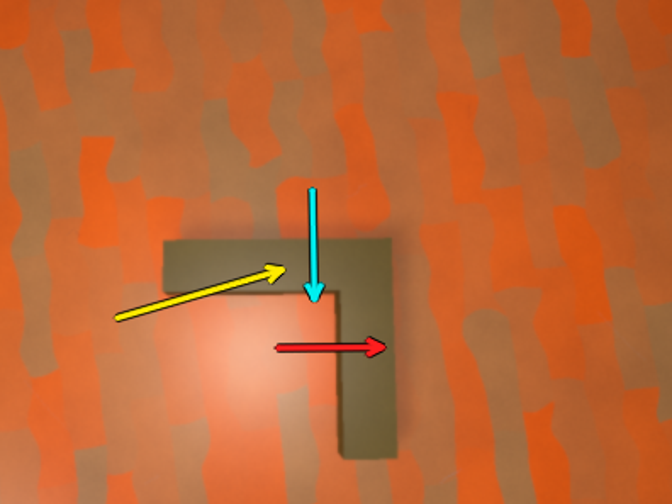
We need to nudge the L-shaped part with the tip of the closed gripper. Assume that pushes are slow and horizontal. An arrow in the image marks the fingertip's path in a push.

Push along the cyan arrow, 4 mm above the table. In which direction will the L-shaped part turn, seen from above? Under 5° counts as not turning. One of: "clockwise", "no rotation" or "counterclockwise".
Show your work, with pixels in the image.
The push goes from [312, 190] to [314, 298].
In the image, it goes mostly down.
The center of mass is at [313, 311].
The push's line passes through the center of mass.
Pushing down, through the center of mass, slides it with almost no turn.
Answer: no rotation
